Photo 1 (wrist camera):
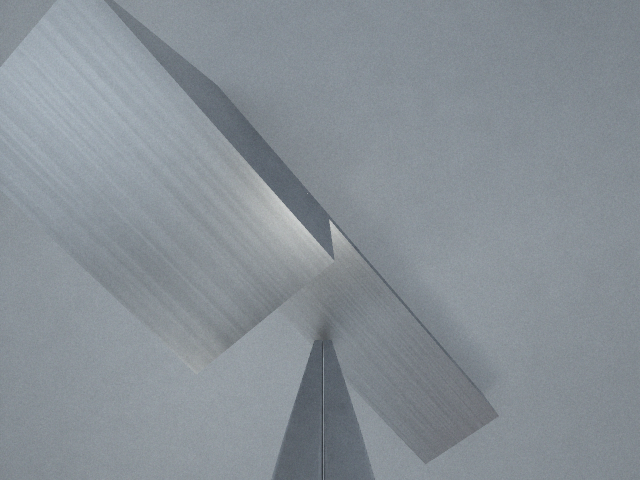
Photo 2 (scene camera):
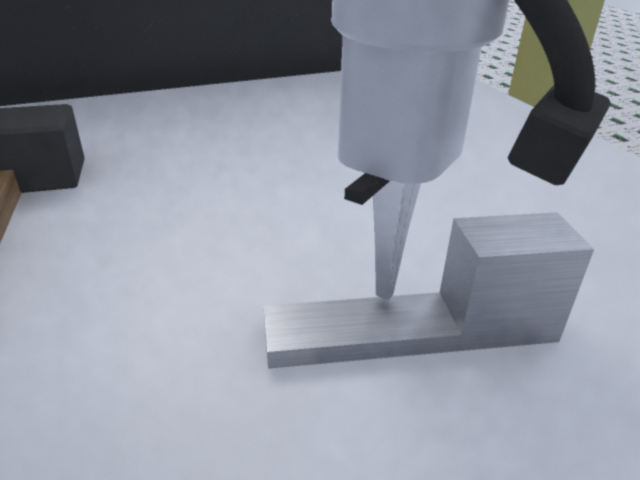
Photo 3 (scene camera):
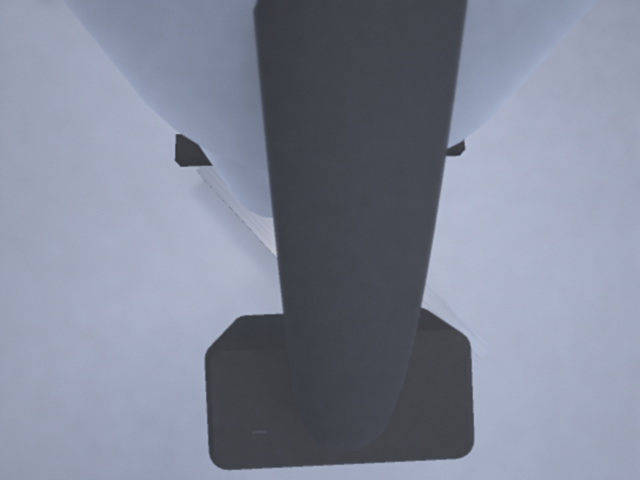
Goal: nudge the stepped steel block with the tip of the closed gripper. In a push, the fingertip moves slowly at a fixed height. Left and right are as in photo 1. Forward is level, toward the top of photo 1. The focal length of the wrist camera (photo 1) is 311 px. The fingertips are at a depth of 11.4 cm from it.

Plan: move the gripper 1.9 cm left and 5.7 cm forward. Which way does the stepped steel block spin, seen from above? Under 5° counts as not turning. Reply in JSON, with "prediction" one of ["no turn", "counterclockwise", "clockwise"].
{"prediction": "no turn"}

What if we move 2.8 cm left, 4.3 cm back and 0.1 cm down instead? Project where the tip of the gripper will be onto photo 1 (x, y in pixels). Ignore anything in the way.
(253, 445)
